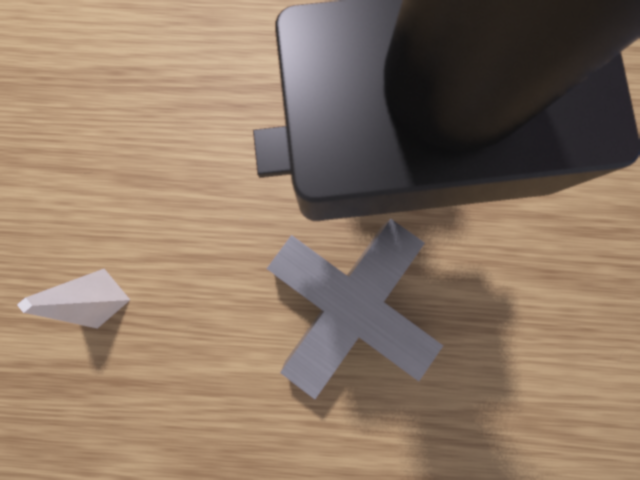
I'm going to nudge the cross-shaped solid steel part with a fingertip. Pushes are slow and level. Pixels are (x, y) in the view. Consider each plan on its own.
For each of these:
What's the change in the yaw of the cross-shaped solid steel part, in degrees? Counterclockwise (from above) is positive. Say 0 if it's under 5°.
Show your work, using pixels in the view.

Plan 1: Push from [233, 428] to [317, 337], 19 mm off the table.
Center of mass: [351, 304]
Looking along the push, its line passes 2 mm left of the center of mass.
That leaves almost no lever to turn it.
Answer: 0

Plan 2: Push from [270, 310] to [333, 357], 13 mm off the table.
Center of mass: [351, 304]
Looking along the push, its line passes 34 mm right of the center of mass.
Pushing on the right turns it counterclockwise.
Answer: 26

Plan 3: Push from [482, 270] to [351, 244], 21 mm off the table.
Center of mass: [351, 304]
Looking along the push, its line passes 38 mm right of the center of mass.
Pushing on the right turns it counterclockwise.
Answer: 35

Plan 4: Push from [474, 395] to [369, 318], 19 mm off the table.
Center of mass: [351, 304]
The line of the push goes through the center of mass.
That leaves almost no lever to turn it.
Answer: 0

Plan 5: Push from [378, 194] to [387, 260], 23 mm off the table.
Center of mass: [351, 304]
Looking along the push, its line passes 25 mm left of the center of mass.
Pushing on the left turns it clockwise.
Answer: -14
